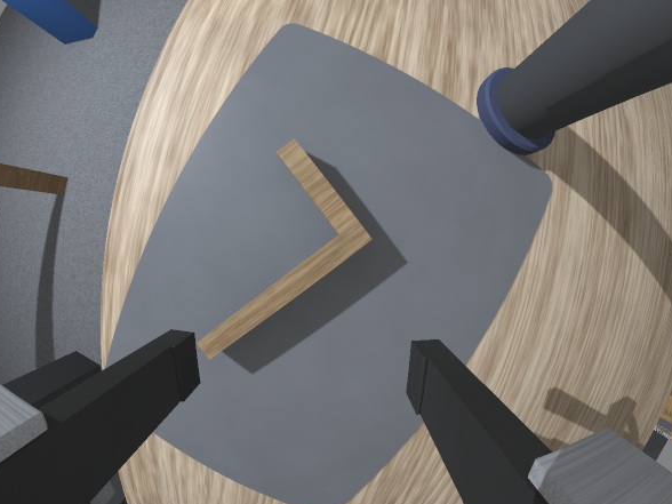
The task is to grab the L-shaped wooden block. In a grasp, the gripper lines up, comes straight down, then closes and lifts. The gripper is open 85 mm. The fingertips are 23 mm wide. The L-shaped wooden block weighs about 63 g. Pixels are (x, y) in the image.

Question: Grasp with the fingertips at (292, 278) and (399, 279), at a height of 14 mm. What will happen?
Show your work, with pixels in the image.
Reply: Way in: a finger hits the L-shaped wooden block at (288, 295).
Answer: A finger hits the L-shaped wooden block on the way in.
